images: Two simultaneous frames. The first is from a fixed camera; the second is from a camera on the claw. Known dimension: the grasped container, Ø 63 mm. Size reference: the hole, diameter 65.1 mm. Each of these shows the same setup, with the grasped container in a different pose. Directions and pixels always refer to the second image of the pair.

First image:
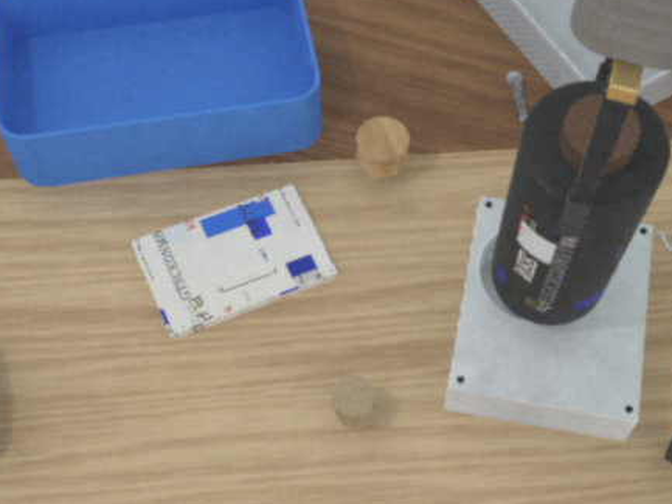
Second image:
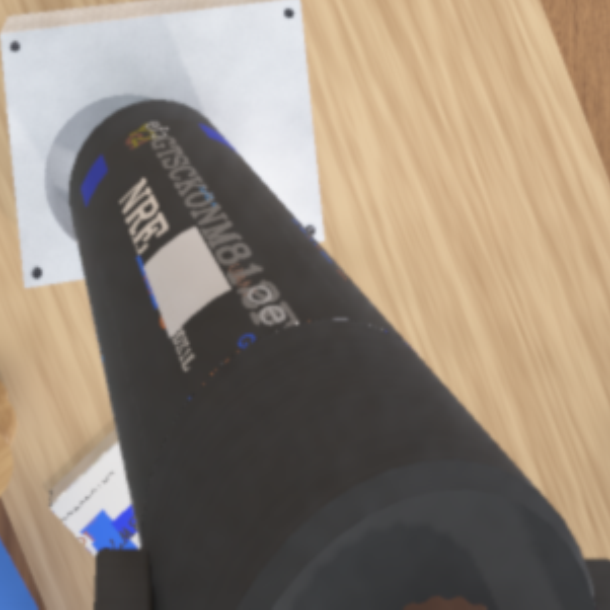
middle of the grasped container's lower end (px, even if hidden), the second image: (150, 181)
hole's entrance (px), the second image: (125, 175)
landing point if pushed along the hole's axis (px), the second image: (145, 161)

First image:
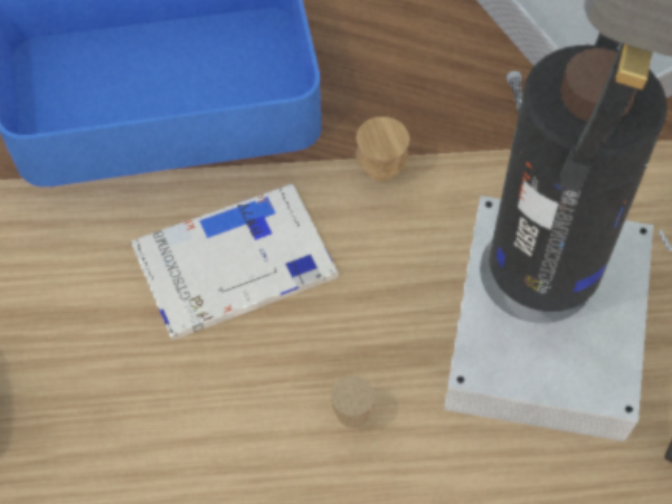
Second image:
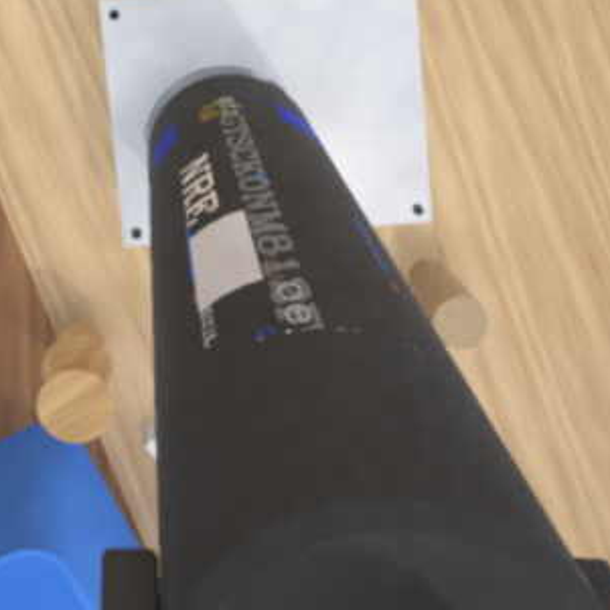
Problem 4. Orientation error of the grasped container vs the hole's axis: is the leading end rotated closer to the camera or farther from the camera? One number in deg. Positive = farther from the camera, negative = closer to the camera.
0
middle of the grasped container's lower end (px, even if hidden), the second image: (230, 152)
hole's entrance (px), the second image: (224, 145)
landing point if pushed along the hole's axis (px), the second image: (225, 138)

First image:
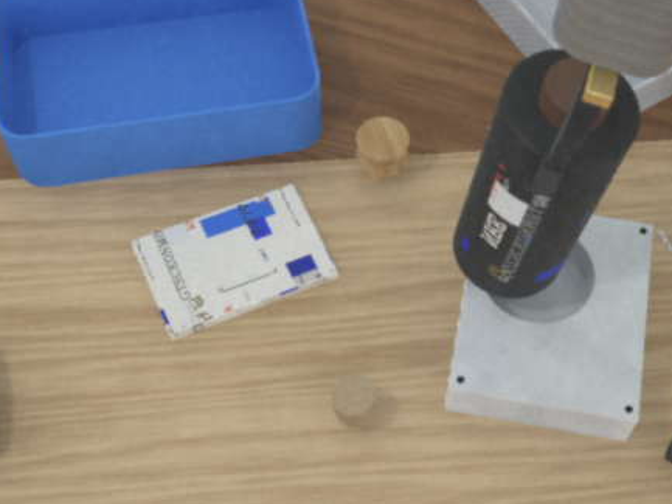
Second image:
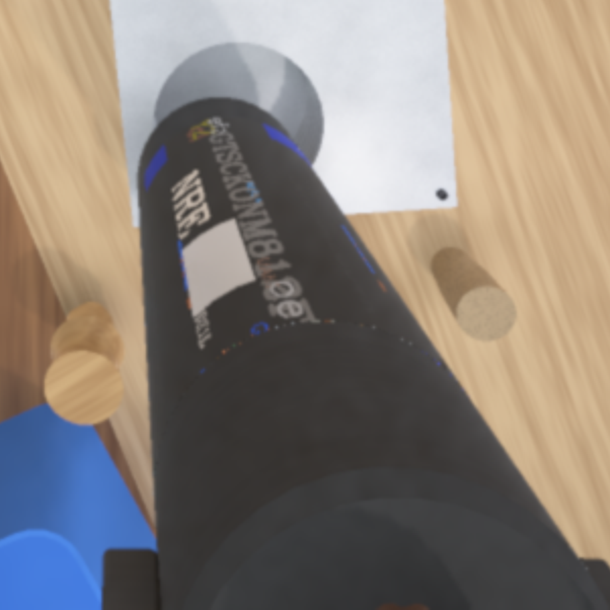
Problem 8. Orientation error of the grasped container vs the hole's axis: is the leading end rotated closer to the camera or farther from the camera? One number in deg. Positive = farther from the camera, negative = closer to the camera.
+4
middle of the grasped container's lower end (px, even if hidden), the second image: (219, 177)
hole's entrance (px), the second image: (238, 124)
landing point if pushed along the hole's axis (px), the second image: (218, 172)

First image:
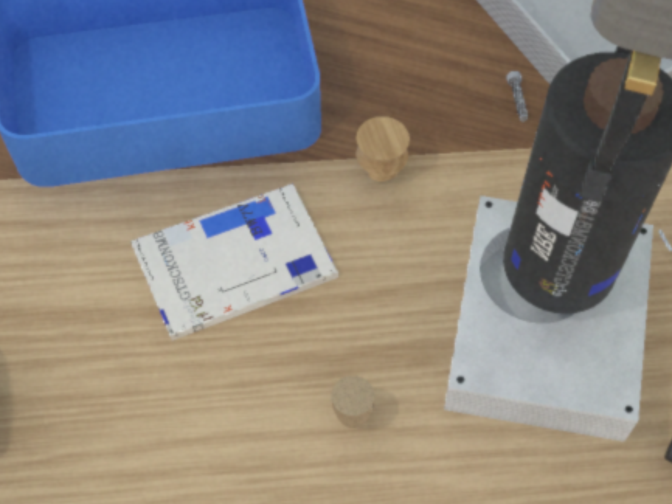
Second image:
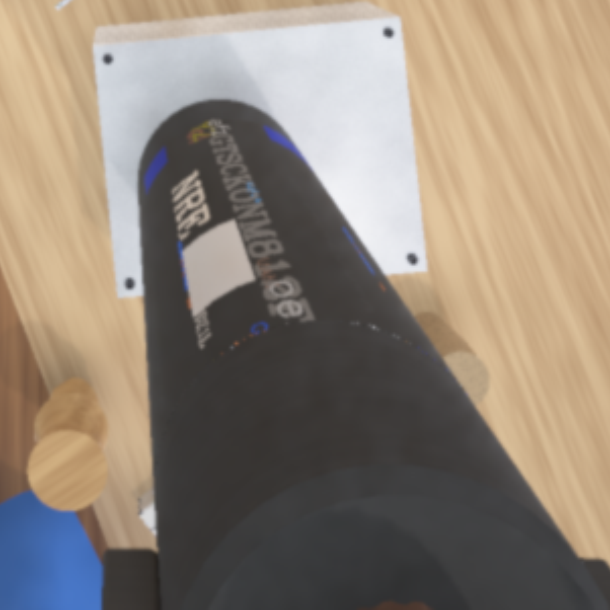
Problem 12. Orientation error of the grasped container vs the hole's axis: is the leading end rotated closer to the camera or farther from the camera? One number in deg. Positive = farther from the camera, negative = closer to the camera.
0
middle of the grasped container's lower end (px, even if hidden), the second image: (219, 180)
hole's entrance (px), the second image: (217, 191)
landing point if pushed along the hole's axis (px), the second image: (214, 165)
